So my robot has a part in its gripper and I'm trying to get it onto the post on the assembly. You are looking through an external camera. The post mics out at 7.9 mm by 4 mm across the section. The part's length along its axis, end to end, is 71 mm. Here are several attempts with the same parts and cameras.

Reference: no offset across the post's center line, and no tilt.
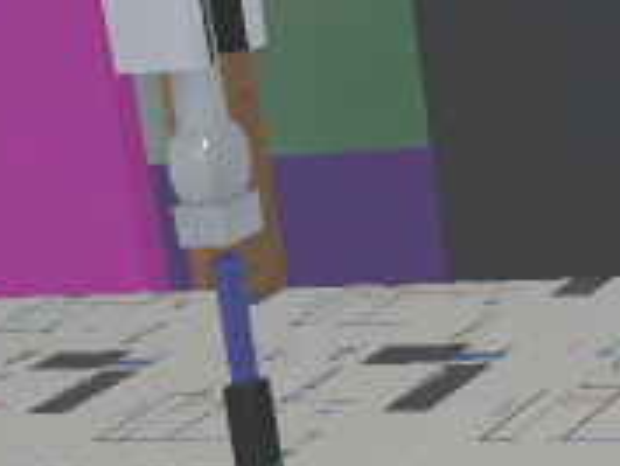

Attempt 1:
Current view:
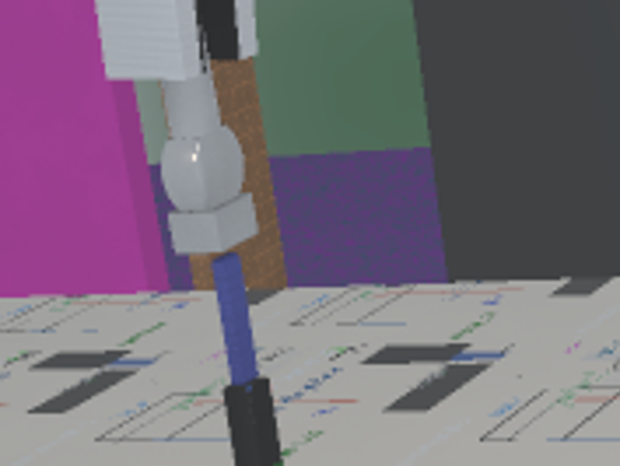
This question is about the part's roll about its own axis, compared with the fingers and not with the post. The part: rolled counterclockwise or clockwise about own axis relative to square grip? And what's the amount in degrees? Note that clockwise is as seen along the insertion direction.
0°

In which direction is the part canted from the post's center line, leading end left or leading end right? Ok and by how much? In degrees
1° right

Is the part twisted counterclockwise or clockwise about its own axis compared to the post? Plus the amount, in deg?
1° counterclockwise

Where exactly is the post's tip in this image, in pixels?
[224, 255]

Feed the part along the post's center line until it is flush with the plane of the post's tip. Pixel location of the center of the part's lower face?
[219, 257]

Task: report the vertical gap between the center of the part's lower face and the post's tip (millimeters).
3.7

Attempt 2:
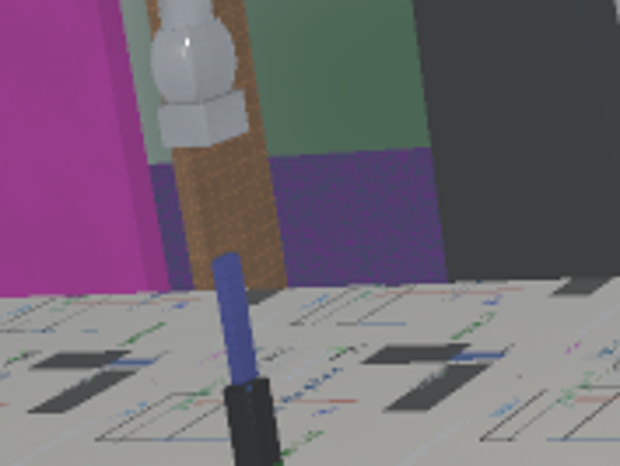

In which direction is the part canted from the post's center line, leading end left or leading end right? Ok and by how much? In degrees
0°

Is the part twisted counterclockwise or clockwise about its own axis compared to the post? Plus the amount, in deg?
0°

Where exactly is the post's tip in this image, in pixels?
[224, 255]

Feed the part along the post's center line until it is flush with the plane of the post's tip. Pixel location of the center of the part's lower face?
[225, 255]

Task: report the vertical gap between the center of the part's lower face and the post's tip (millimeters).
29.9

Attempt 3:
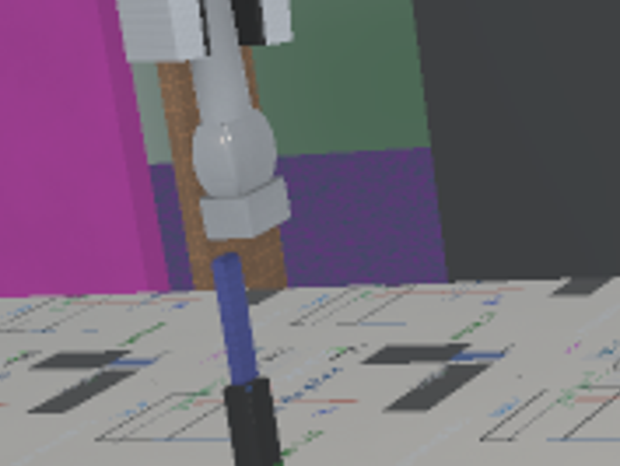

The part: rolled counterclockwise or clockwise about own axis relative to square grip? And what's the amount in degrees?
20° counterclockwise

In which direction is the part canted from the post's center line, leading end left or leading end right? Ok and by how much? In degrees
2° right

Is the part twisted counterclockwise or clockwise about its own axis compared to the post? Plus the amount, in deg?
1° clockwise

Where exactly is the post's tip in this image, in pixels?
[224, 255]

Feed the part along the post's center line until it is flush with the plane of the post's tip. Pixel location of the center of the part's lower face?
[253, 254]

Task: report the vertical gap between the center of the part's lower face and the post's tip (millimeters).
6.7

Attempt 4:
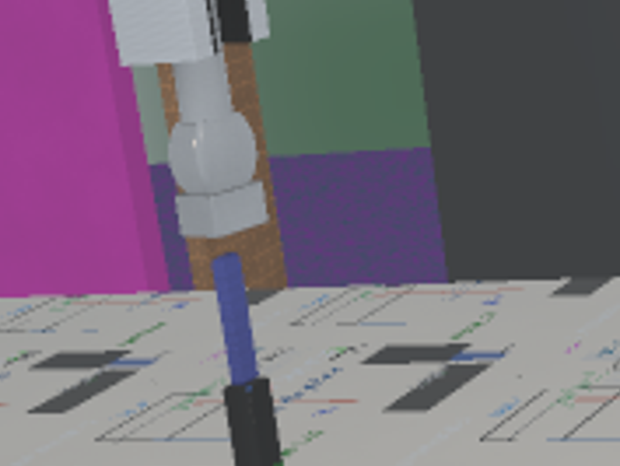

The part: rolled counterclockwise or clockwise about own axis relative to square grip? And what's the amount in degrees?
13° clockwise

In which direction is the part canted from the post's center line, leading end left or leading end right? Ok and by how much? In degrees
0°

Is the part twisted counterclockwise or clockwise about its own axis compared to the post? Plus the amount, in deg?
13° clockwise

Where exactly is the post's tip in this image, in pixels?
[224, 255]

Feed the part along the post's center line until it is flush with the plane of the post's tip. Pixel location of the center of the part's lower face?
[228, 249]

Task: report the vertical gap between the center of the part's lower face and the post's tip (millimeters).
5.4

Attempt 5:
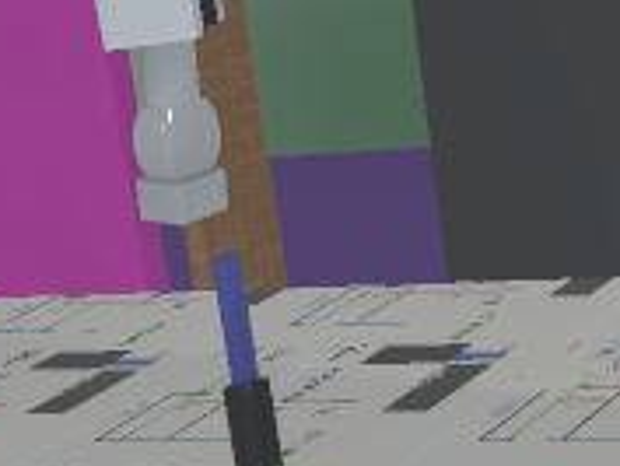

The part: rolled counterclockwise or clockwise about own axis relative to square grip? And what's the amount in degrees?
29° clockwise

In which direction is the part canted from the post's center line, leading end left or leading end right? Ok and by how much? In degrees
4° left

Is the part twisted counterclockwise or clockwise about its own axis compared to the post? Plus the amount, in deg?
6° clockwise

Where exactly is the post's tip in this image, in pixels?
[224, 255]

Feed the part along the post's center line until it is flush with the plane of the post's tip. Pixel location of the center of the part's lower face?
[192, 258]

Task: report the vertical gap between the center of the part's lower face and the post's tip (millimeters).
11.8

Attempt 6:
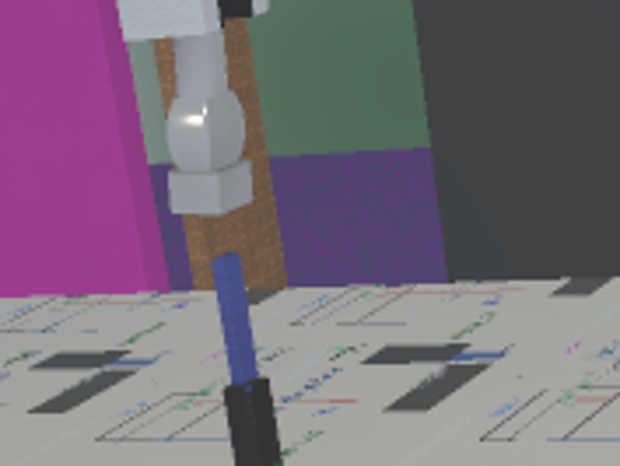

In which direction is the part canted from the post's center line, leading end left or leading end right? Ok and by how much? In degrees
5° left

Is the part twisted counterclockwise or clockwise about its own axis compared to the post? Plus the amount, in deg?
6° counterclockwise

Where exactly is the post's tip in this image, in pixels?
[224, 255]

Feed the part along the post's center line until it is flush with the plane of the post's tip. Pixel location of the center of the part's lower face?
[220, 253]

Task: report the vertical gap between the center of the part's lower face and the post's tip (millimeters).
12.1

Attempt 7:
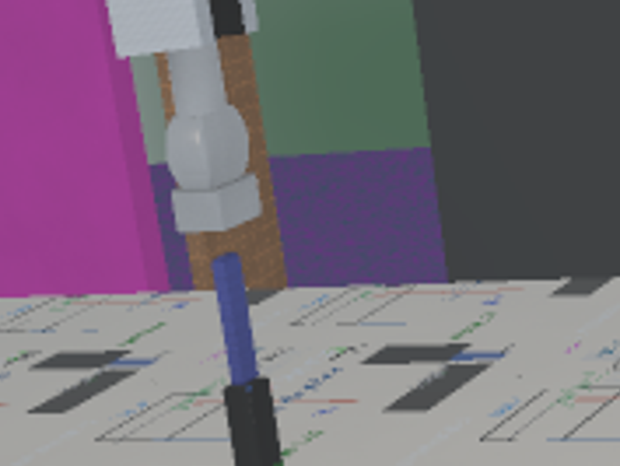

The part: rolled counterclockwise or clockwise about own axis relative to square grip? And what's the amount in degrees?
10° clockwise

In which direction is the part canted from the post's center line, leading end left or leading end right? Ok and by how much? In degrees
0°

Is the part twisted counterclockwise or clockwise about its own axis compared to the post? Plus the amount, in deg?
0°

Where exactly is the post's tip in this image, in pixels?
[224, 255]

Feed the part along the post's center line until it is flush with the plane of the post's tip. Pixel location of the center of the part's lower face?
[225, 255]

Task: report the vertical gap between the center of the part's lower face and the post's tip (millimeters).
8.4
